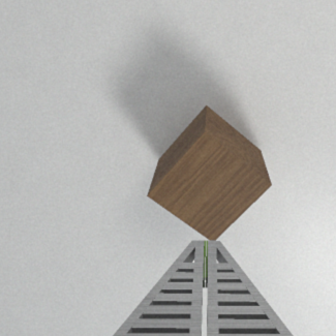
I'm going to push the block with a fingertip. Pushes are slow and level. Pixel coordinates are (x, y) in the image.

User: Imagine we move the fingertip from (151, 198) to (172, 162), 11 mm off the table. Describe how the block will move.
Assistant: It slides, and turns clockwise by about 10° (seen from above).
